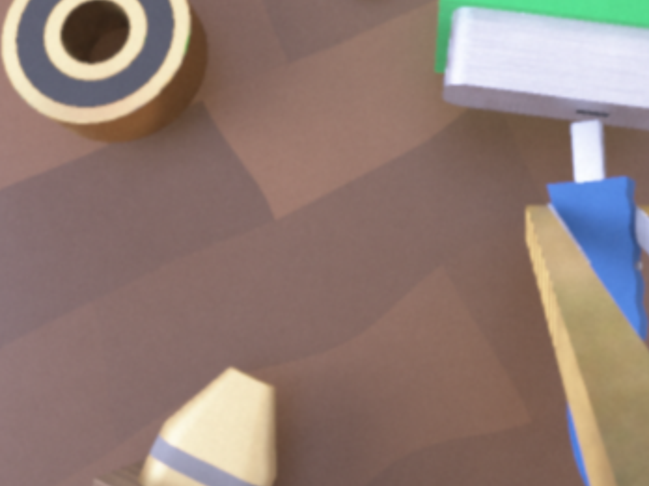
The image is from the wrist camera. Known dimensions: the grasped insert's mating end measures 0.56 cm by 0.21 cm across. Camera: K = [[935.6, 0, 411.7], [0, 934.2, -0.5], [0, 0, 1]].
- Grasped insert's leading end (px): (586, 123)
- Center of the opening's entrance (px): (592, 113)
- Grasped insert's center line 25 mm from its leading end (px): (596, 259)
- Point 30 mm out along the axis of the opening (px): (581, 275)
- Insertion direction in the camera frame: [0.13, -0.93, 0.35]
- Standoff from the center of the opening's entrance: 2 mm
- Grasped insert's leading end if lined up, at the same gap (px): (591, 124)
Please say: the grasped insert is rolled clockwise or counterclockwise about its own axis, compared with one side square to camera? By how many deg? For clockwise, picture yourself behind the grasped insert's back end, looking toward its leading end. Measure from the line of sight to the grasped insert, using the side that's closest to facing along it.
Can't tell exactly from this view: probably between 3 deg counterclockwise and 33 deg counterclockwise. A closer look or another angle would help.
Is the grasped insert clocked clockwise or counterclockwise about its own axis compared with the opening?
Counterclockwise
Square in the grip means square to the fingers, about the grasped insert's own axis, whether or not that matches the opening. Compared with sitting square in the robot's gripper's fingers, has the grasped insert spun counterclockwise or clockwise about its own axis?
Counterclockwise
